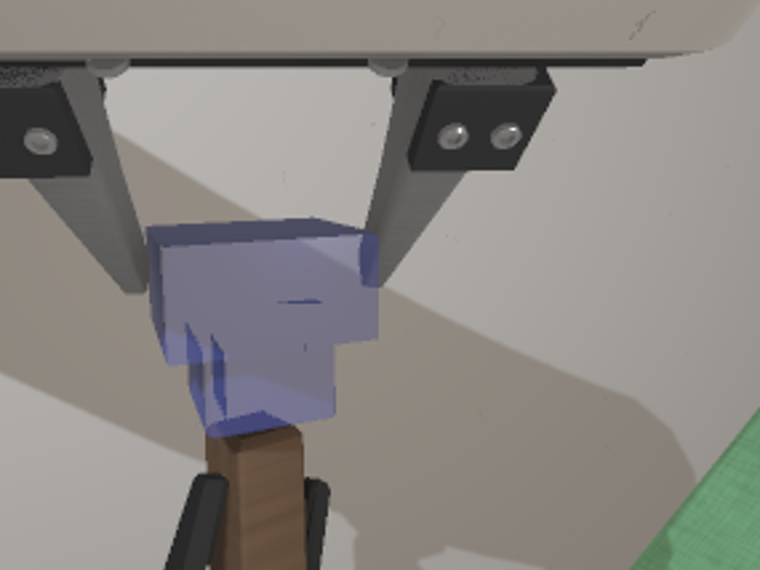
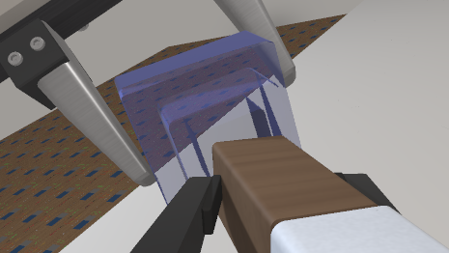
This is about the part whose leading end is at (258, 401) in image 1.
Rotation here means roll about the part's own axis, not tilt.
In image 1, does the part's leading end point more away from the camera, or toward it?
away

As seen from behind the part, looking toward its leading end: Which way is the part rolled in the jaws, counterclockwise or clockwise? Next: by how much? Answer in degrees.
counterclockwise, 15°

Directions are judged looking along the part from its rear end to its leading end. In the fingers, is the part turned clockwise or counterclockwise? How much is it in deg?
counterclockwise, 15°

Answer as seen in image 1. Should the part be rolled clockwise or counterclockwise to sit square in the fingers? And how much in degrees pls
clockwise, 15°
